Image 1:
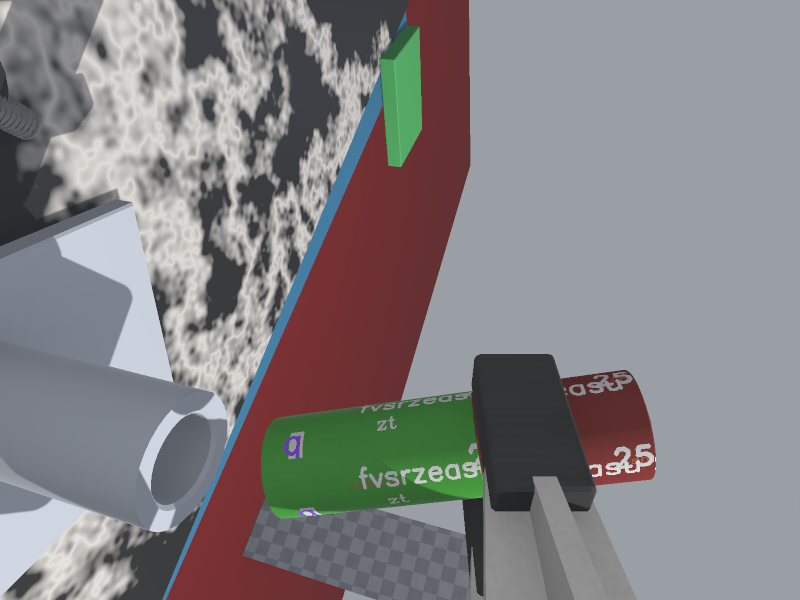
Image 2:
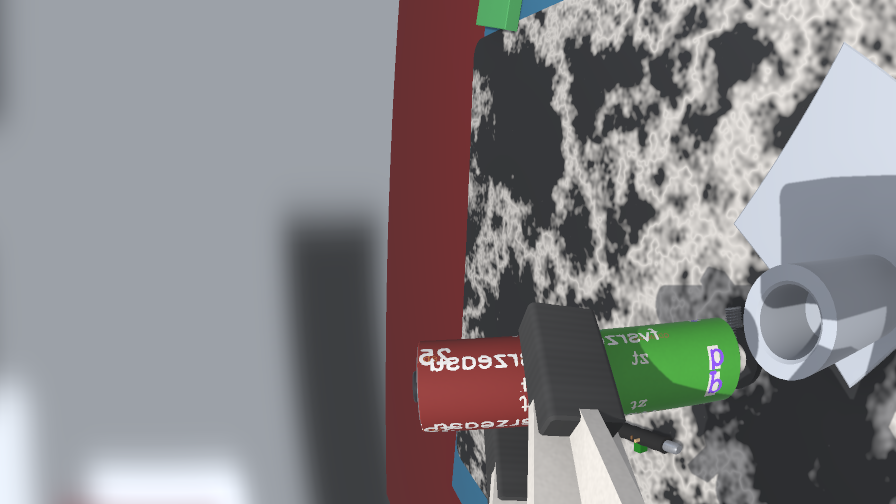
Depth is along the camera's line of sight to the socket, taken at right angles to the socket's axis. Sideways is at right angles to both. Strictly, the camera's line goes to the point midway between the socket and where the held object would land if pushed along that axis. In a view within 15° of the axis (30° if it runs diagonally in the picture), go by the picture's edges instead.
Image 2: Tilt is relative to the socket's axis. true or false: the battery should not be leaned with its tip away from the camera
false
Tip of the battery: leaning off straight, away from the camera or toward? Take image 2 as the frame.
Toward
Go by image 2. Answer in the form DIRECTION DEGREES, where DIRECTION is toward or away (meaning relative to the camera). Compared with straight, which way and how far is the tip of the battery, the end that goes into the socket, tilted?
toward 19
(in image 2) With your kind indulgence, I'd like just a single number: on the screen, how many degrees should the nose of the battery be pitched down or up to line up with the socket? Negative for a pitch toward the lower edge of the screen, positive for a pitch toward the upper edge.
+6°
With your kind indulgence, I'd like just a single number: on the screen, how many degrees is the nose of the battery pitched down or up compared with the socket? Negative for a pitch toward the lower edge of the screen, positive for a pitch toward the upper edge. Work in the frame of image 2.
-6°
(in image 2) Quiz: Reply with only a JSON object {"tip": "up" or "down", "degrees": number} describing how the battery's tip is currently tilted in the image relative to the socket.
{"tip": "down", "degrees": 6}
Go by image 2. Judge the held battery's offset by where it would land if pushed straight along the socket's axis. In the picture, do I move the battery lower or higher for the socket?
Move it higher in the picture.
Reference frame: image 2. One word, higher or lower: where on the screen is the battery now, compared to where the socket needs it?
lower
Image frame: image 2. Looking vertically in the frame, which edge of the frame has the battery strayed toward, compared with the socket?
The bottom edge
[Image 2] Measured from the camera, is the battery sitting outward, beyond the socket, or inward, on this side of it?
Outward
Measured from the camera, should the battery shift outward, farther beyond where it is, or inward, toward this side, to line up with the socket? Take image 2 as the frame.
Inward
